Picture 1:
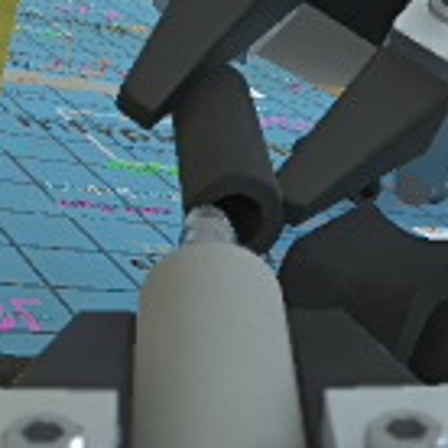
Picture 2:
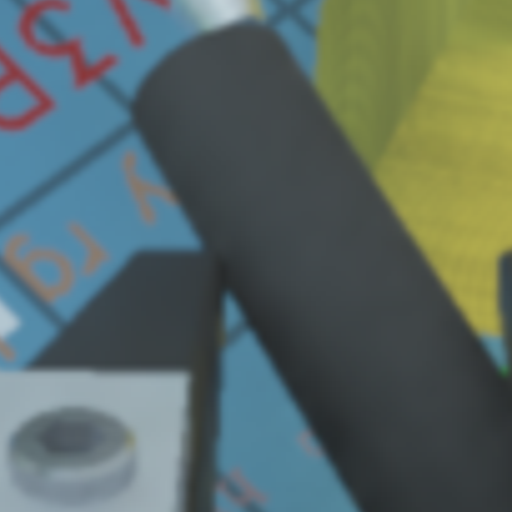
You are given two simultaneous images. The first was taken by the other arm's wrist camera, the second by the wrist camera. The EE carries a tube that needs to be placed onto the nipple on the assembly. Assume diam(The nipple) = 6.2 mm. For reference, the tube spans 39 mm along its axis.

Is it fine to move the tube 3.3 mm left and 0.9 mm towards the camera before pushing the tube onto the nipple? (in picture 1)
Not yet. Swing the tube's tail end 3° right, pivoting on its leading end. Then make that move, and guide it straight on.
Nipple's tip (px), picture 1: (206, 226)
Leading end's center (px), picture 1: (235, 220)
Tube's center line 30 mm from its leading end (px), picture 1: (215, 122)
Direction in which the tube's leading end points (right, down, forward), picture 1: [0.05, 0.24, -0.97]
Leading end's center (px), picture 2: (207, 81)
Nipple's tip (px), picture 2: (235, 40)
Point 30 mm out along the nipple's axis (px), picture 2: (434, 401)
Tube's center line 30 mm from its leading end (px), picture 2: (433, 445)
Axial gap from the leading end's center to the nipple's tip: 3.1 mm
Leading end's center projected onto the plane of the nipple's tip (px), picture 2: (190, 47)
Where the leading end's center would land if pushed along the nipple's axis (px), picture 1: (236, 231)
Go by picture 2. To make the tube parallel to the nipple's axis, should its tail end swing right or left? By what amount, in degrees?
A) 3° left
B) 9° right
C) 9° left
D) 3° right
A
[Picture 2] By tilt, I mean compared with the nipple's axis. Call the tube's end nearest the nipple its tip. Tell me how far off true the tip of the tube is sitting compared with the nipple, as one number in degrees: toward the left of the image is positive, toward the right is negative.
3°
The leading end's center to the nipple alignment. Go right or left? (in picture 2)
Right
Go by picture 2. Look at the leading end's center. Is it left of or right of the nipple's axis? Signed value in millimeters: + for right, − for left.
-2.9
